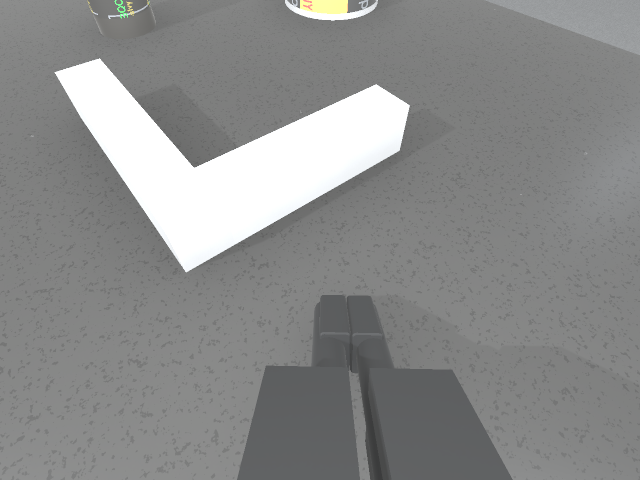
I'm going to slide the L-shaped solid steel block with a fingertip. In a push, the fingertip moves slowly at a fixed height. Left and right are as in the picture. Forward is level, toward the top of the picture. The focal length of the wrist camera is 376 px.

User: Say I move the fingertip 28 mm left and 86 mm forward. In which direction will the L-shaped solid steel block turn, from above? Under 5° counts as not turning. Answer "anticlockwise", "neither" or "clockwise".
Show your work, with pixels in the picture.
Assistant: The push goes from (345, 312) to (287, 164).
In the picture, it goes mostly up.
The center of mass is at (211, 153). Projected to the push's height, it's at (215, 167).
The push's line passes right of the center of mass.
Pushing up, right of the center of mass, turns it counterclockwise.
Answer: anticlockwise

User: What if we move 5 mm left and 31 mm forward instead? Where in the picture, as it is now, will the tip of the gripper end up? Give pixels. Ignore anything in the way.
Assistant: (331, 248)

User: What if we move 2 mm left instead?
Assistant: (340, 311)

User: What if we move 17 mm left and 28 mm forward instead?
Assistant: (303, 253)

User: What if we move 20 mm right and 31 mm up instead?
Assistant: (412, 270)

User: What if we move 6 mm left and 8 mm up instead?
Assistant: (329, 303)

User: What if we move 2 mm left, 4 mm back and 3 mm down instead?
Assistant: (339, 325)
